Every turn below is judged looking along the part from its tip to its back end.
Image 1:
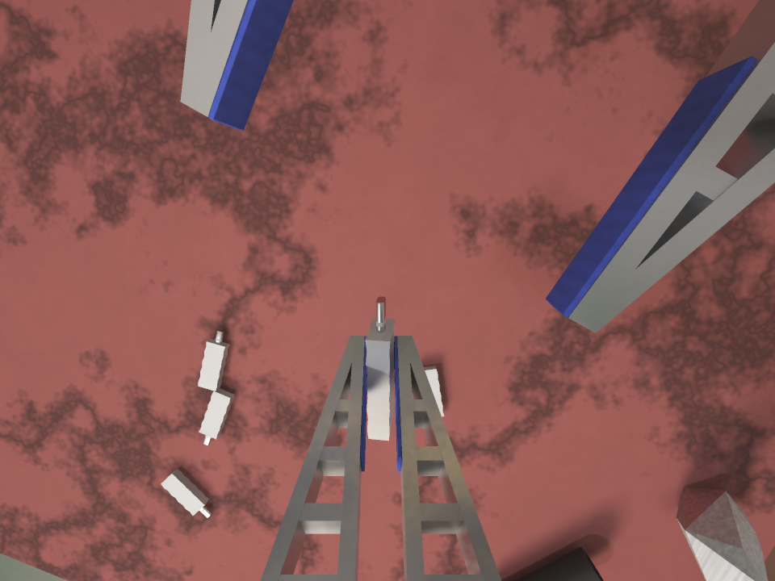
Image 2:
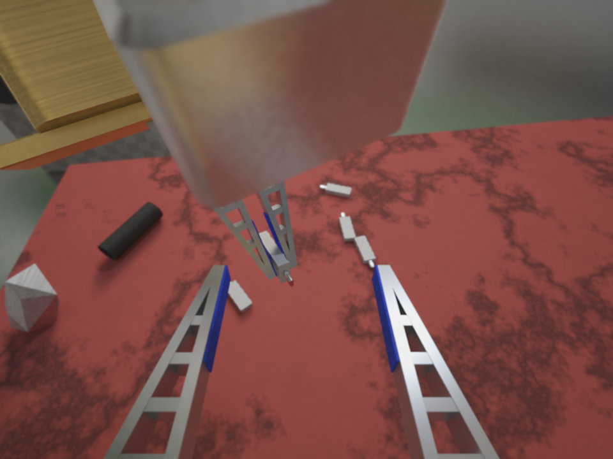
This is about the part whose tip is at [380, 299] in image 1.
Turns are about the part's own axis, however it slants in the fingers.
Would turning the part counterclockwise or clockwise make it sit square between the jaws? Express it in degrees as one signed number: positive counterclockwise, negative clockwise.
8
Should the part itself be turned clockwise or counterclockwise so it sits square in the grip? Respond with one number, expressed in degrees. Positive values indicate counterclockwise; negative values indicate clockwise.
8
